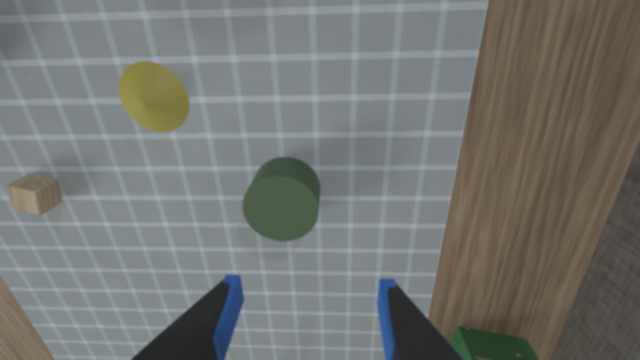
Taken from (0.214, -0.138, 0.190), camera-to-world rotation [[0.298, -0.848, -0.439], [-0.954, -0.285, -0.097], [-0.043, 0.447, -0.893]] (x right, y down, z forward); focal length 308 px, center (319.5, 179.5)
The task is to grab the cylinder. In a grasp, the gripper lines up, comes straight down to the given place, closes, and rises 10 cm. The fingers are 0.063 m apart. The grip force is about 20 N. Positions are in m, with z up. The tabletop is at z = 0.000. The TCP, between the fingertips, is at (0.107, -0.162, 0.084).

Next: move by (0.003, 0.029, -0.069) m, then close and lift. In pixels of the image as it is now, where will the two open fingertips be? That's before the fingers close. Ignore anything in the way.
(228, 193) and (324, 194)

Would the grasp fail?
No.
